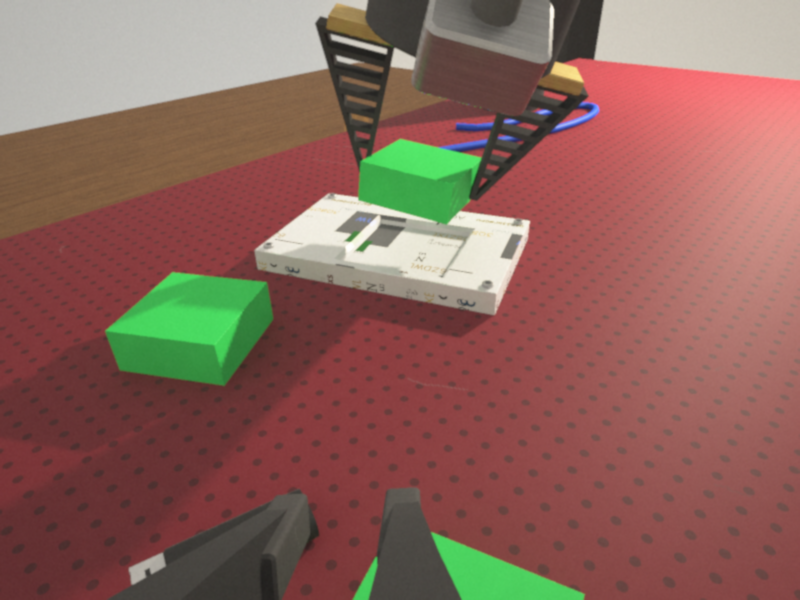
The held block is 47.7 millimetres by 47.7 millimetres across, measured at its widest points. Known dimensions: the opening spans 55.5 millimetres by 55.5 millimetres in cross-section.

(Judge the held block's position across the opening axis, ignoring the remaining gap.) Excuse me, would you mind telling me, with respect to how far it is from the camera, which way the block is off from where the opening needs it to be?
Too far from the camera

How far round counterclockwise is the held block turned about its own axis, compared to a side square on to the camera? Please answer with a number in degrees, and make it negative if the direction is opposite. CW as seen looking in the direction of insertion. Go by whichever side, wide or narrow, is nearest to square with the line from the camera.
-19

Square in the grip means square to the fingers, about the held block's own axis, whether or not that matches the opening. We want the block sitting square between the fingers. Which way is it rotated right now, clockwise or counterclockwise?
Right now it's rotated clockwise, by 21°.

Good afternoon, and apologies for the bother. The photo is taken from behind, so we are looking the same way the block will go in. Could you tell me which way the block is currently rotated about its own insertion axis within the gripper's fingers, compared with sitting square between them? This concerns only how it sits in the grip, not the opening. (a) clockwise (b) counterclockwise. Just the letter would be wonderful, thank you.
a

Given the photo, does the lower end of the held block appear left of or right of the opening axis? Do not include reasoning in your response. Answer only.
right

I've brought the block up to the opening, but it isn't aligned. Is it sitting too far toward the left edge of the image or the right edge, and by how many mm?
The right edge, 6.2 mm

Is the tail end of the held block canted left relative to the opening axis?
no

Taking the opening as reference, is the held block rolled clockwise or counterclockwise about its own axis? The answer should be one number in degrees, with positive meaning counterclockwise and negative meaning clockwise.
-2

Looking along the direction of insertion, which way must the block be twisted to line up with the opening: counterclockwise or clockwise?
counterclockwise
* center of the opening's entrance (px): (408, 242)
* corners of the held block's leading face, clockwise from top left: (358, 200), (396, 174), (475, 194), (446, 225)
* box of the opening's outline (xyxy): [339, 216, 471, 275]
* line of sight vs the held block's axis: 68°
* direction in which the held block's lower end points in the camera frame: [-0.10, 0.84, 0.54]
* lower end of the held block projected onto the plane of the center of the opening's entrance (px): (419, 239)
